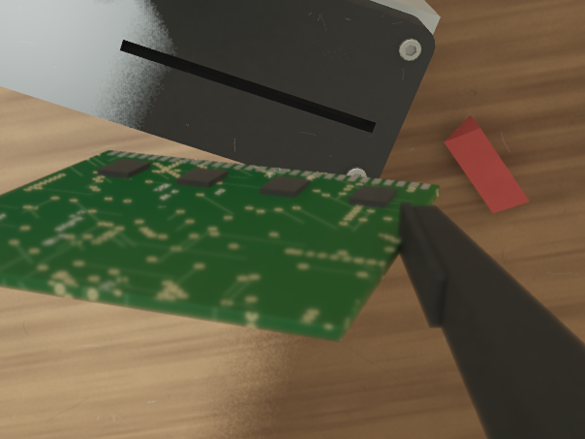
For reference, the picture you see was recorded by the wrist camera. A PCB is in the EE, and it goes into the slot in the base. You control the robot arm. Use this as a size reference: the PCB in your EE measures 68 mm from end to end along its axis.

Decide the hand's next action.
Tilt the PCB's rear end 19 degrees to the right and 11 degrees further from the camera, pivoting on its leading end. Roll it 19 degrees clockwise, as seen from its rear end. Shift the PCB 0.9 mm to the left and 1.8 mm further from the camera. Then guide it straight in.
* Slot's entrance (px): x=249, y=87
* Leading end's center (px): x=264, y=170
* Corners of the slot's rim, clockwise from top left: x=123, y=39, x=376, y=122, x=371, y=133, x=119, y=50
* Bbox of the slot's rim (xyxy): [119, 39, 376, 133]
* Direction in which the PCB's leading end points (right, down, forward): [0.35, -0.27, 0.90]
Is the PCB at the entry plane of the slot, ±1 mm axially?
No
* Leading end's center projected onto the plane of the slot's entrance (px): x=252, y=78
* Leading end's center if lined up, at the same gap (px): x=260, y=181
